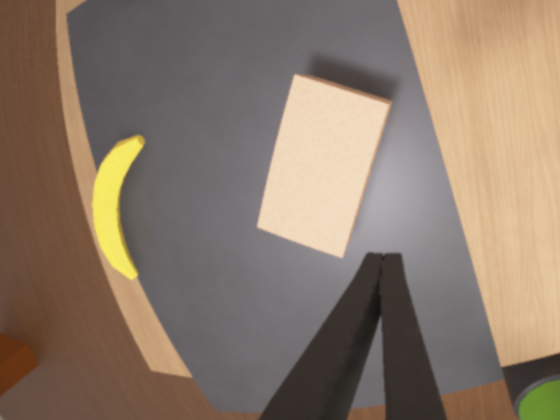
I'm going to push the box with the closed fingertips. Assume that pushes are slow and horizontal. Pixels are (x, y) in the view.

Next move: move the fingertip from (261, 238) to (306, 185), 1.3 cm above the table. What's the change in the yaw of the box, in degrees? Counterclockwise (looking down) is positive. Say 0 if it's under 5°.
0
